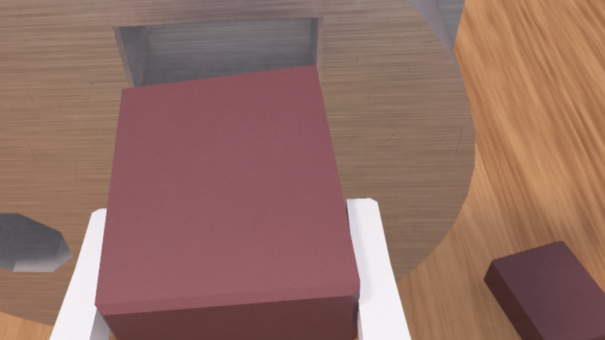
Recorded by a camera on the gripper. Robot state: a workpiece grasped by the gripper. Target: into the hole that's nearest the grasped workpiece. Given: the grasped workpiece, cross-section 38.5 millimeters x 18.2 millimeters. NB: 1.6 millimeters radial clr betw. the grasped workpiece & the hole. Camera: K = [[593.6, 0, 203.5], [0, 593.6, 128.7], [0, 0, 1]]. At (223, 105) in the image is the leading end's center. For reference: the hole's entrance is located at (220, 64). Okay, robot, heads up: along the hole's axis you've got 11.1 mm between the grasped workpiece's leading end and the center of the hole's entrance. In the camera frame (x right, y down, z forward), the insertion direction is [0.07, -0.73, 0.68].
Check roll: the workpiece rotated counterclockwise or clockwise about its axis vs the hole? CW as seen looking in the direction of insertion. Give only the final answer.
Counterclockwise
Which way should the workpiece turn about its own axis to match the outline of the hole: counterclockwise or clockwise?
Clockwise
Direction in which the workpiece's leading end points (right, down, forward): [-0.01, -0.73, 0.68]
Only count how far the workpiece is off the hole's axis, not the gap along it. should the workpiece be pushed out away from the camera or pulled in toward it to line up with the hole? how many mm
pulled in toward the camera, 1 mm
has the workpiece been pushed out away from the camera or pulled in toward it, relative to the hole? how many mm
pushed out away from the camera, 1 mm
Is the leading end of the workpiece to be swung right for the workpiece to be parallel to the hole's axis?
Yes
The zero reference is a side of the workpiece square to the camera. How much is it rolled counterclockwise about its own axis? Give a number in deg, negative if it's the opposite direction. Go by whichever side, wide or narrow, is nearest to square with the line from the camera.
6
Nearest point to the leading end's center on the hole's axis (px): (218, 100)
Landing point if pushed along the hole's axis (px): (225, 69)
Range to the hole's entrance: 13.1 cm
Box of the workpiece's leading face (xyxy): [130, 65, 311, 140]
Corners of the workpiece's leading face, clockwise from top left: (130, 88), (309, 65), (311, 121), (147, 140)
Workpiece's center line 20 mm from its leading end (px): (226, 180)
